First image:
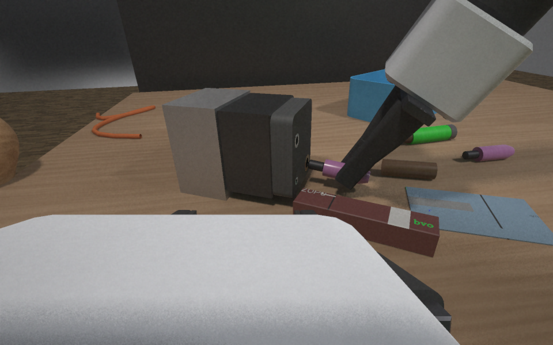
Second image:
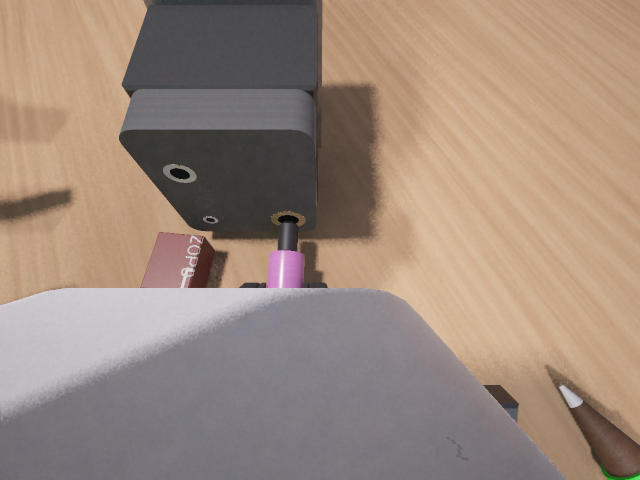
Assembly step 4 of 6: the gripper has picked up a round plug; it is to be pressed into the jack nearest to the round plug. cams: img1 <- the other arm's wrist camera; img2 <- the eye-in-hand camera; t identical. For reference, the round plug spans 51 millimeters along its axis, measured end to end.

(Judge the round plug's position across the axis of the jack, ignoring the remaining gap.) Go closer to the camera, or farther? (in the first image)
Closer.
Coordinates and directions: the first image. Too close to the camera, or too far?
Too far.
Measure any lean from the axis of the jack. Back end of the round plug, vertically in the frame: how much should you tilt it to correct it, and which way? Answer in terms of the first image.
5°, up
